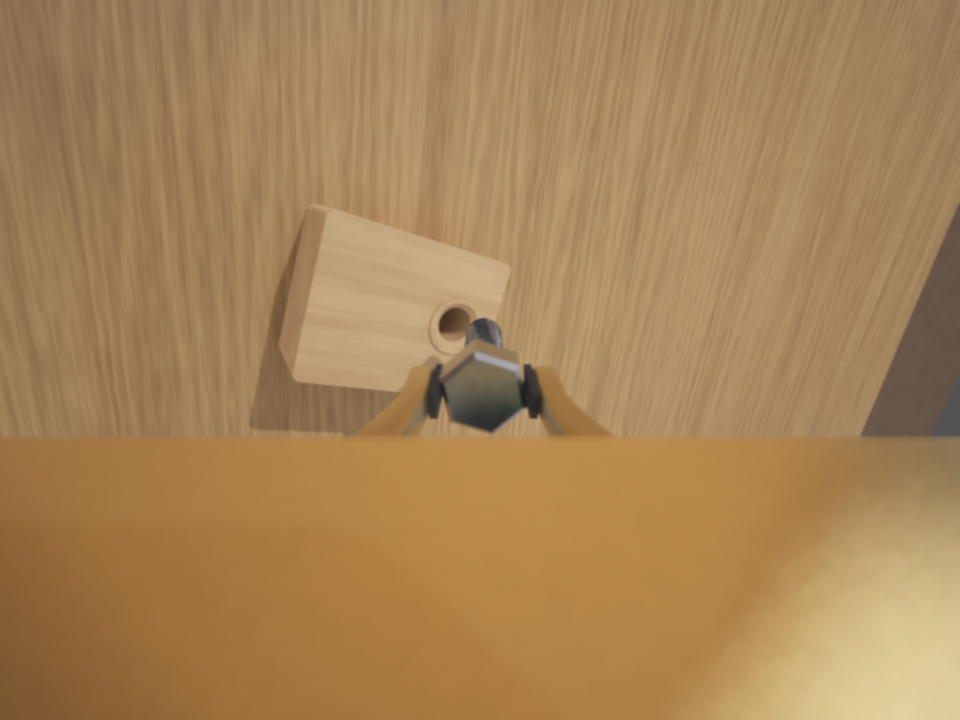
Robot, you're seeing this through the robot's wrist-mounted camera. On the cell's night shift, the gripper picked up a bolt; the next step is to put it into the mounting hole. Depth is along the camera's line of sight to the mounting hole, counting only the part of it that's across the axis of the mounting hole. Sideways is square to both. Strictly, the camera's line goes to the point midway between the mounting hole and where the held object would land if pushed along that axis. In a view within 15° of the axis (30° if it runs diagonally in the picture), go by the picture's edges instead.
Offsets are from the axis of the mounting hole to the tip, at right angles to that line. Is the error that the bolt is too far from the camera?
No

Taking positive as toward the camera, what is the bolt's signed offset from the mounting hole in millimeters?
+1.2 mm

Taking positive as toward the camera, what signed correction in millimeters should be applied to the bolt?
-1.2 mm

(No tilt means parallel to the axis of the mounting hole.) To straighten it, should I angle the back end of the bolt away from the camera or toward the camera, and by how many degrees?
Away from the camera, 27 degrees

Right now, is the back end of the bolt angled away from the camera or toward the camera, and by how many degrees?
Toward the camera, 27 degrees

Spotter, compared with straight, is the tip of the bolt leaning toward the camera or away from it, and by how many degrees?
Away from the camera, 27°

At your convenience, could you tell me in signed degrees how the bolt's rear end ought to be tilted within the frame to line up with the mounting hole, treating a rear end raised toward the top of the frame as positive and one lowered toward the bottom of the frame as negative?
+14°

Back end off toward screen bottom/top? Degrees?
Toward screen bottom, 14°

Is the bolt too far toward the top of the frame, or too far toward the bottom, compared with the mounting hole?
Too far toward the top

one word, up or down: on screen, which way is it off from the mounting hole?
up
